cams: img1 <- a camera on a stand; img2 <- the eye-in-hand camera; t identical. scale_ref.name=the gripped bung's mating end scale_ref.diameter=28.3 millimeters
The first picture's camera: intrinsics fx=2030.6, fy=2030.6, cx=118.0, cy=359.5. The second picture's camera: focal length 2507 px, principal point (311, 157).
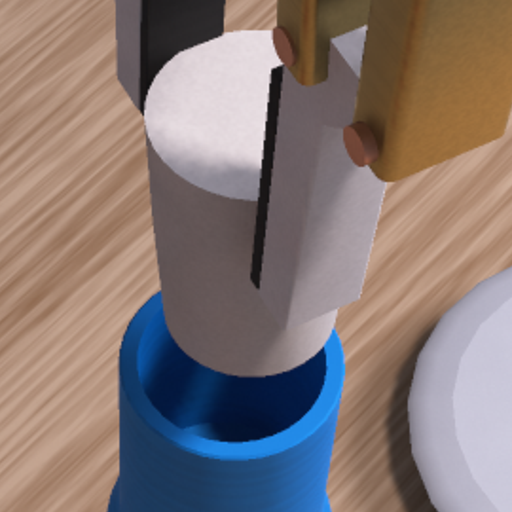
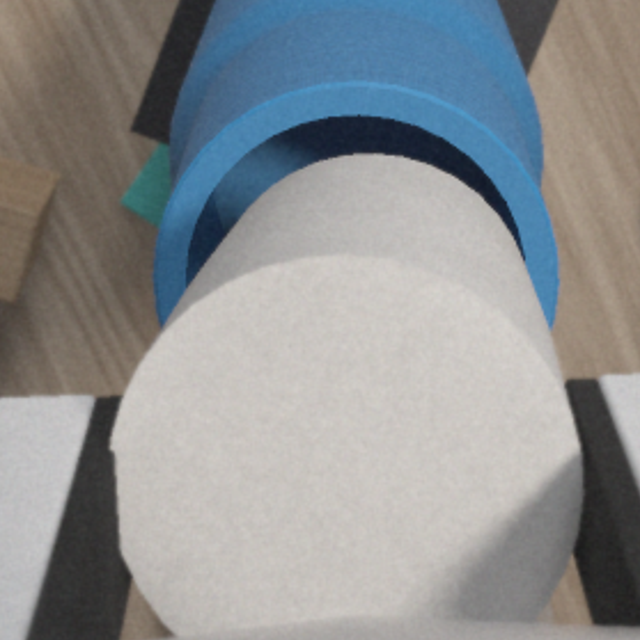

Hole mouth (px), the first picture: (231, 361)
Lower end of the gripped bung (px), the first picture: (249, 306)
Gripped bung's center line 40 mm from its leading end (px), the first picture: (258, 123)
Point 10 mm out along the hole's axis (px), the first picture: (234, 324)
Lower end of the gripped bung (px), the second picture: (370, 310)
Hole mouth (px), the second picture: (355, 281)
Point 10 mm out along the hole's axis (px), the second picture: (355, 312)
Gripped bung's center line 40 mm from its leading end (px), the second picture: (345, 474)
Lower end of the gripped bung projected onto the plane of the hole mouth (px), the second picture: (369, 263)
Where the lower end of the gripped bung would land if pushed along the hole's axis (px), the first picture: (244, 363)
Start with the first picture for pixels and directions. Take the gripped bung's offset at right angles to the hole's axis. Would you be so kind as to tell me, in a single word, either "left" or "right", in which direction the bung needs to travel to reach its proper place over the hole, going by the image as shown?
left
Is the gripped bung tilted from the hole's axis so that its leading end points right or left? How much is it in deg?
Right, 1°
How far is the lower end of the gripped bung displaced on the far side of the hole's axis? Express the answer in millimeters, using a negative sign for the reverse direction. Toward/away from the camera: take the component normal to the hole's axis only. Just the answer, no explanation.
0
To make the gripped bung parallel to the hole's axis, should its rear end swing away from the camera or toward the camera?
Toward
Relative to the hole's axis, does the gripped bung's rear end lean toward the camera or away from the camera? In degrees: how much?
Away, 2°
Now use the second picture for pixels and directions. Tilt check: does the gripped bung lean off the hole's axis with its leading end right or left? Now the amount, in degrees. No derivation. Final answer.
Right, 3°
